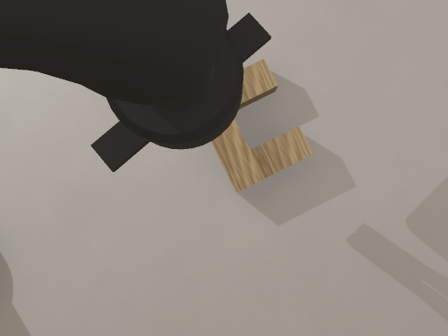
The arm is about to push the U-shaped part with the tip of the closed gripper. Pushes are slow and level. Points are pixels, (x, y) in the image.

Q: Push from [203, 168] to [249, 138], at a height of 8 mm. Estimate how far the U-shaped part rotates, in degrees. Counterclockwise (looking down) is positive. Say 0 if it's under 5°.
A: 19
